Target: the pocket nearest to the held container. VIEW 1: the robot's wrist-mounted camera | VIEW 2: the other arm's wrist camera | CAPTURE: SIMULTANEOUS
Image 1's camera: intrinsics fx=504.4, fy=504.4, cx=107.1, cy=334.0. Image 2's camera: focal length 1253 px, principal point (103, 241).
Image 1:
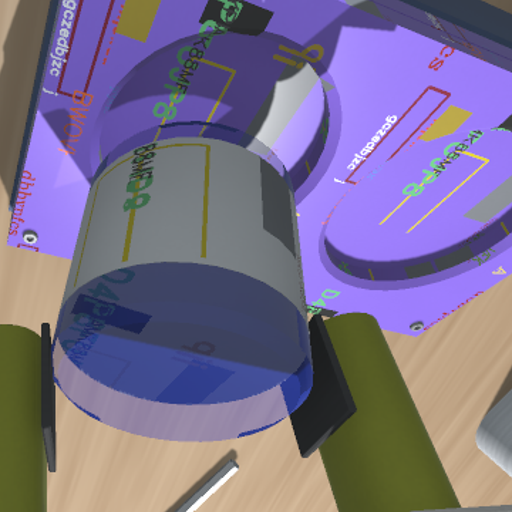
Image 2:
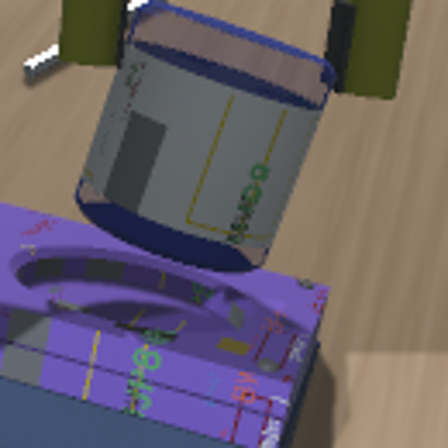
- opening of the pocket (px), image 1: (211, 157)
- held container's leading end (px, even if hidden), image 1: (187, 207)
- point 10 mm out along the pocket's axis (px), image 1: (216, 186)
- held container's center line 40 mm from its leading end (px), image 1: (176, 359)
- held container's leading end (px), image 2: (166, 236)
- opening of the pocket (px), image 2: (132, 285)
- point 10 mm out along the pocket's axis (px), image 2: (142, 241)
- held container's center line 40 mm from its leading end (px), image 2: (229, 62)
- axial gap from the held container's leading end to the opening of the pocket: 11.0 mm
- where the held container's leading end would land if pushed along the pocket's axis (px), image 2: (156, 283)
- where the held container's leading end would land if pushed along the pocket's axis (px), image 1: (183, 174)

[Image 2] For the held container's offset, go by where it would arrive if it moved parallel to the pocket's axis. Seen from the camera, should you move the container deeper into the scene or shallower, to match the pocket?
Shallower

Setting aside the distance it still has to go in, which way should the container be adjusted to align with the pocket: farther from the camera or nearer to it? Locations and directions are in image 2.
Nearer
